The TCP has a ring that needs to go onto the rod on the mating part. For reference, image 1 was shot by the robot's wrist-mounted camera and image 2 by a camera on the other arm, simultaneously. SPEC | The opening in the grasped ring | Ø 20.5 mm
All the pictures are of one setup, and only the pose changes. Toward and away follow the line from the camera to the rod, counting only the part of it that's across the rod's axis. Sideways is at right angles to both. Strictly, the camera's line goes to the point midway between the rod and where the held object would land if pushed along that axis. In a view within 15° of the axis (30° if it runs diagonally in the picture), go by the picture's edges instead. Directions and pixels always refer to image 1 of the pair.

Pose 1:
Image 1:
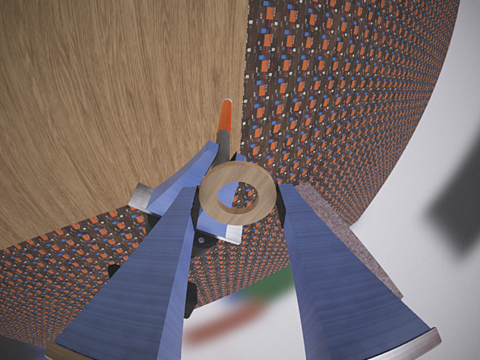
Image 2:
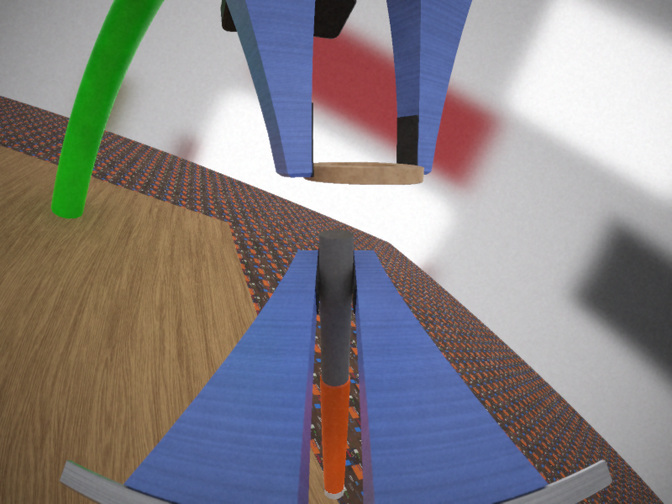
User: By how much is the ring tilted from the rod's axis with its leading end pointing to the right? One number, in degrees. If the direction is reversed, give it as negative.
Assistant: 0
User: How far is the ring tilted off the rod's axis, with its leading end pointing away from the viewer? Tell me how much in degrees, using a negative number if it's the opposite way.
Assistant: 0
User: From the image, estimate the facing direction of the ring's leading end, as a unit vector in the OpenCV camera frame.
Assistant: [-0.02, -0.57, 0.82]

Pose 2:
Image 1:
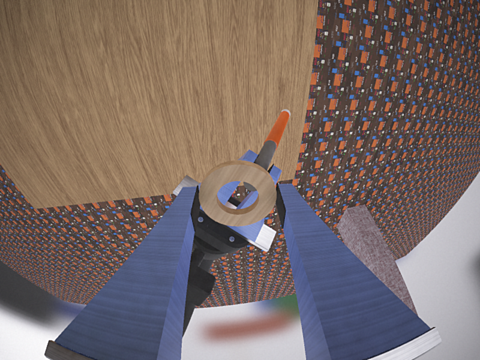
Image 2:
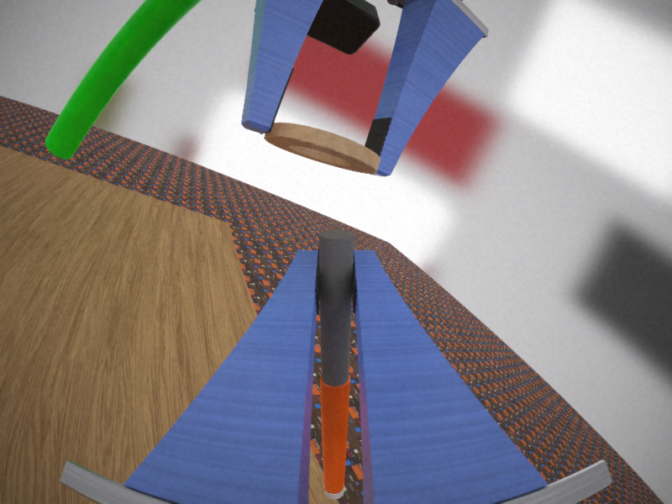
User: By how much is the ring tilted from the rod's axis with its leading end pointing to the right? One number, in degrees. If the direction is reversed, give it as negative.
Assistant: -18
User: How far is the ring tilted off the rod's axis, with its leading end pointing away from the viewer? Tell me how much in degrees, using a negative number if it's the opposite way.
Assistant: 8
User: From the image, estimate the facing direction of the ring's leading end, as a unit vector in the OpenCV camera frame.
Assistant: [-0.03, -0.55, 0.84]
